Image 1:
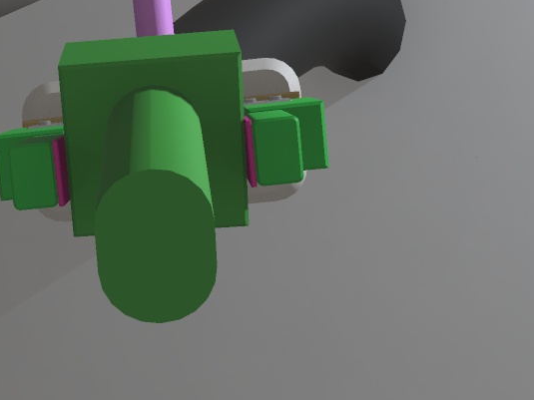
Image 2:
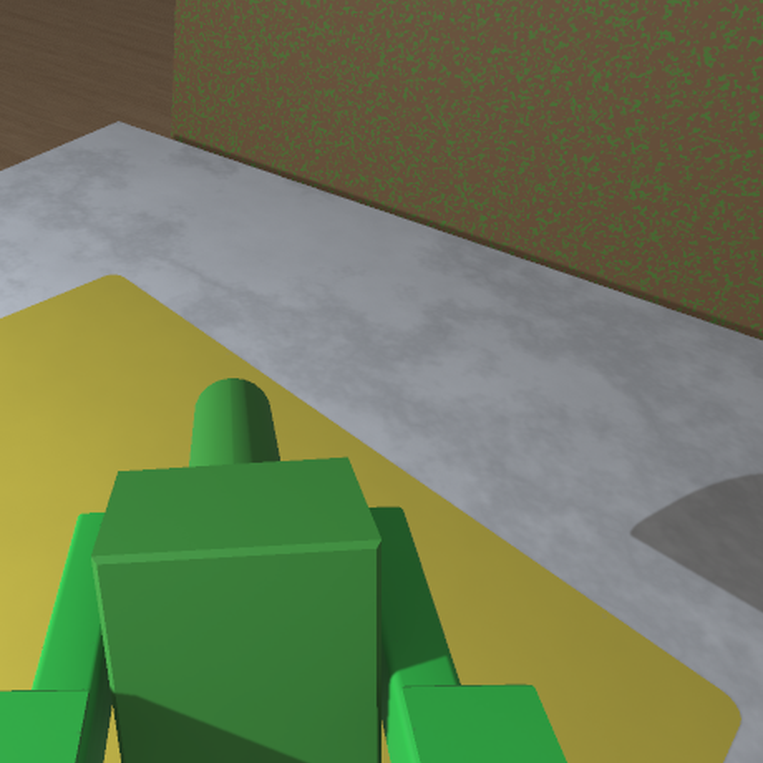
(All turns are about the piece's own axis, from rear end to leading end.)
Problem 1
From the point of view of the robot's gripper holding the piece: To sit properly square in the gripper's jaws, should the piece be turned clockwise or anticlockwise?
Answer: Clockwise
